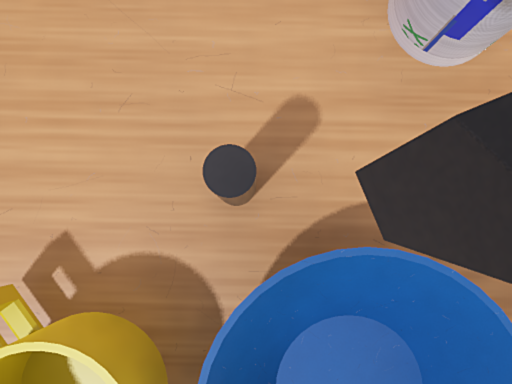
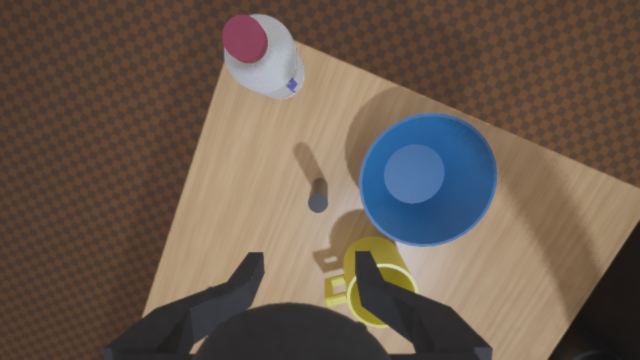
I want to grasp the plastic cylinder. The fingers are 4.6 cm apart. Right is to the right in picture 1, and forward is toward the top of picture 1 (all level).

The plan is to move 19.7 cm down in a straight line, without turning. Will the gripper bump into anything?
No
